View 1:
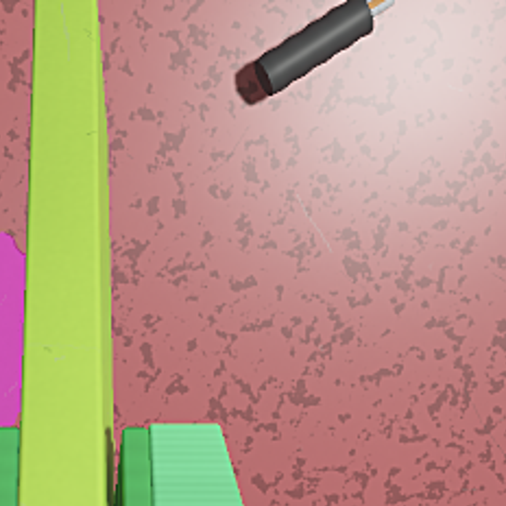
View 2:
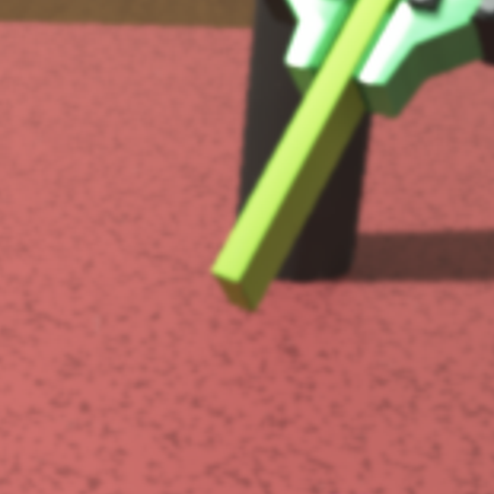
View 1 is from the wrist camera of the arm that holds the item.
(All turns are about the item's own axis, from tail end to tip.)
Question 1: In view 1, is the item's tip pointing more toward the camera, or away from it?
Away
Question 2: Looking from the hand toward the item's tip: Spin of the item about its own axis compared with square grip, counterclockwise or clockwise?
Counterclockwise
